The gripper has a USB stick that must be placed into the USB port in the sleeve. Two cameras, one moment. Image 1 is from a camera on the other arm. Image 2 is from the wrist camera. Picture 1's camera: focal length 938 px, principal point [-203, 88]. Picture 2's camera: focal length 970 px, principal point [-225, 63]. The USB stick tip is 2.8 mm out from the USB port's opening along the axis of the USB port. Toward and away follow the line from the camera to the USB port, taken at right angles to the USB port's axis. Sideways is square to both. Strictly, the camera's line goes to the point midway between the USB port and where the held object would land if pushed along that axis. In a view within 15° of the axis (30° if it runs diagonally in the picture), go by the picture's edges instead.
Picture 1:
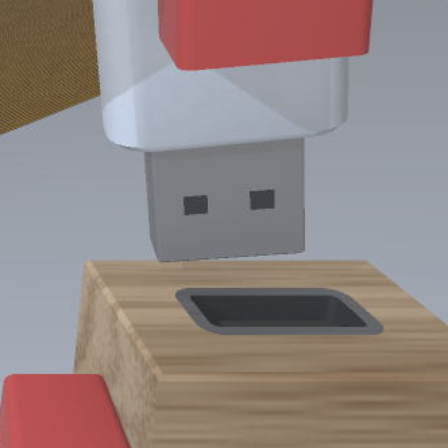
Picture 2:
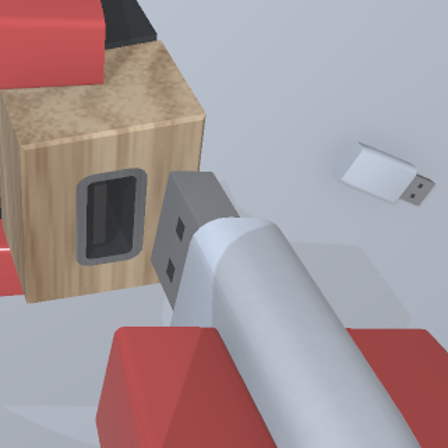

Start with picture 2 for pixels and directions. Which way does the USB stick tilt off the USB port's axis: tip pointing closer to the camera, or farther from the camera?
farther
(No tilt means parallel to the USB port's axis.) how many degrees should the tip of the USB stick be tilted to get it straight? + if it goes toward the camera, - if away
+11.8°
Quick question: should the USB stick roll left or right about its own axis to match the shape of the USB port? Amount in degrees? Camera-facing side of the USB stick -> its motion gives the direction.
left, 10.3°
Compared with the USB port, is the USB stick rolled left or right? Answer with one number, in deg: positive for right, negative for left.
10.3
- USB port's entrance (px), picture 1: [275, 310]
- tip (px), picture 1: [224, 245]
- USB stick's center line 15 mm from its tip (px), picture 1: [218, 92]
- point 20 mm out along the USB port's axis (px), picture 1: [314, 81]
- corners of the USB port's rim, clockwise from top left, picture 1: [187, 295], [335, 295], [370, 327], [212, 327]
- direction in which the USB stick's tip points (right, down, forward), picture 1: [0.19, 0.92, 0.35]
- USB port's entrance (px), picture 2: [110, 218]
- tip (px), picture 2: [180, 216]
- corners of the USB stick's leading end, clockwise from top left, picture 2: [169, 169], [213, 170], [191, 261], [149, 260]
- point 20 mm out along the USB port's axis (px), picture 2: [178, 375]
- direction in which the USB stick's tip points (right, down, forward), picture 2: [0.05, -0.47, 0.88]
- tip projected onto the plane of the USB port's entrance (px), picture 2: [170, 197]
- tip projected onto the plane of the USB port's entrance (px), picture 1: [220, 273]
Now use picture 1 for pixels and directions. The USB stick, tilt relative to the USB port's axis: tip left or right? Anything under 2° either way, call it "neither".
right
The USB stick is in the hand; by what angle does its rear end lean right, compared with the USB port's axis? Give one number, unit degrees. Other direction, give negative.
-7.8
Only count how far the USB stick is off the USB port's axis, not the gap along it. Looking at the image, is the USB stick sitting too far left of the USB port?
Yes
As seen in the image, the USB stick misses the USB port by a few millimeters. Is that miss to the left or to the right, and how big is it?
To the left, 4.7 mm
